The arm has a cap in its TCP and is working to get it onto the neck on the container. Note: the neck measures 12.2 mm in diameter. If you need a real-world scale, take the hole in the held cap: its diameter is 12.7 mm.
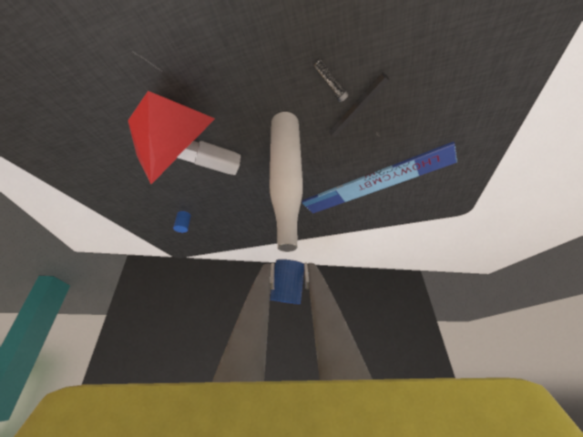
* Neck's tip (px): (287, 247)
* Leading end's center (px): (290, 262)
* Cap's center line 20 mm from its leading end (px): (285, 298)
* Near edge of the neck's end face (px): (287, 243)
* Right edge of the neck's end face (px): (297, 247)
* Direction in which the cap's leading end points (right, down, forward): [0.14, -0.93, 0.35]
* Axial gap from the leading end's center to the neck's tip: 9.1 mm

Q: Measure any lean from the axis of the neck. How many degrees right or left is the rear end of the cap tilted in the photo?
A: 9° left.

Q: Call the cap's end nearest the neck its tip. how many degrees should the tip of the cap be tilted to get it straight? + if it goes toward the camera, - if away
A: -12°
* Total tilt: 15 deg
